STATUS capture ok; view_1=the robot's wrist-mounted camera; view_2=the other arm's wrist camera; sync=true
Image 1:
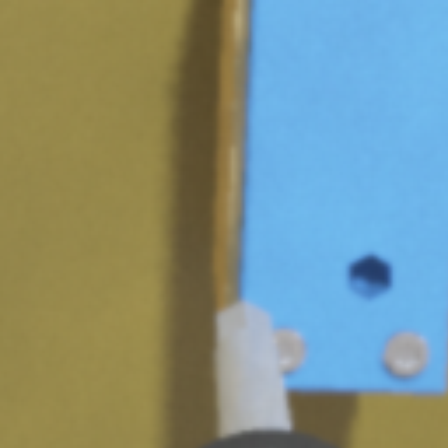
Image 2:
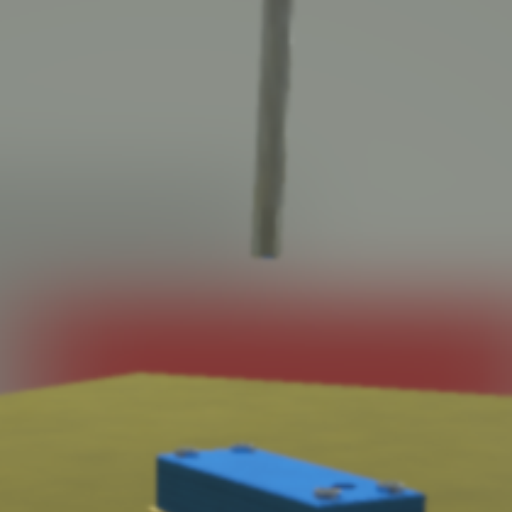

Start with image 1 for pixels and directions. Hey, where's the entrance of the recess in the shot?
(369, 277)

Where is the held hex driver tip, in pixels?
(243, 327)

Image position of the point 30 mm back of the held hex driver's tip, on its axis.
(255, 431)

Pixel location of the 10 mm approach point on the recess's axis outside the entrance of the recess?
(377, 294)

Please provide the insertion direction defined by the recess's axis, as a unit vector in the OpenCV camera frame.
[0.00, -0.22, 0.98]

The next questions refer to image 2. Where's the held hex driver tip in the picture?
(265, 256)

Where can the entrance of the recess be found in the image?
(343, 486)

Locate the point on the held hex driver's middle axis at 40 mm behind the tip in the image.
(276, 49)

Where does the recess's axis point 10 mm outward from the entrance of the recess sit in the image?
(345, 440)

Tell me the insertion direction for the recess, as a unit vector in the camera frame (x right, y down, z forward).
[0.00, 0.97, 0.24]

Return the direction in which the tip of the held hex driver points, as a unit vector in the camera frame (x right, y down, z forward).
[-0.03, 0.95, 0.30]

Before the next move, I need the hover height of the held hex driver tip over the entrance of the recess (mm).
48 mm

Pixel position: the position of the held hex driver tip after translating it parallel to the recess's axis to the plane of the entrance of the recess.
(262, 490)

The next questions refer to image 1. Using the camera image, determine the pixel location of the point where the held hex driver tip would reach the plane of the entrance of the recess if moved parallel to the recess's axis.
(230, 239)

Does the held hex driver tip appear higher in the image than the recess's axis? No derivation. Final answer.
yes

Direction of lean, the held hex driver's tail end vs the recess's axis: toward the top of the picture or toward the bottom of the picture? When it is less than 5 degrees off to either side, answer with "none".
none

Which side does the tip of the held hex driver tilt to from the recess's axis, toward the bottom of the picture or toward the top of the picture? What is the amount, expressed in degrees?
up, 4 degrees

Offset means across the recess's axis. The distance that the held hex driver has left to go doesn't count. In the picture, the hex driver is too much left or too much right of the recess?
Too much left
